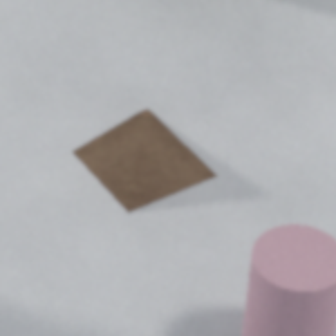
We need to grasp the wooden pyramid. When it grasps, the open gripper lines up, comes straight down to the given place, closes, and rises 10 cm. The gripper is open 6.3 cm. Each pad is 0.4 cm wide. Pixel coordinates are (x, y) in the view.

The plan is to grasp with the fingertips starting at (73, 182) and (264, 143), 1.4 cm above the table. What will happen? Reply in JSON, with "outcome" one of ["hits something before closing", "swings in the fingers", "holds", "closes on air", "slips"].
{"outcome": "closes on air"}
